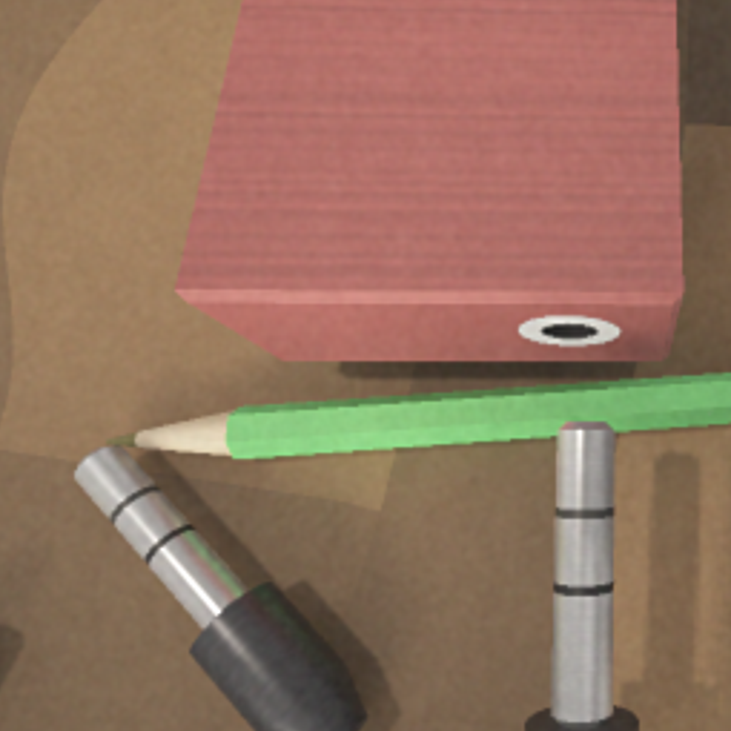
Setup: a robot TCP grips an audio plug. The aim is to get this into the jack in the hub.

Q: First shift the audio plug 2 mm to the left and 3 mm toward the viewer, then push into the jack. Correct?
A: No. That move goes the wrong way. Swing the audio plug's back end 9 degrees toward the viewer, pivoting on its tip. Move the audio plug 2 mm to the left and 3 mm away from the viewer. Then push it straight in.
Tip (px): (586, 421)
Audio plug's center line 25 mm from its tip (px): (582, 668)
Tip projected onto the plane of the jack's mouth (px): (588, 323)
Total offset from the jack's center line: 4 mm
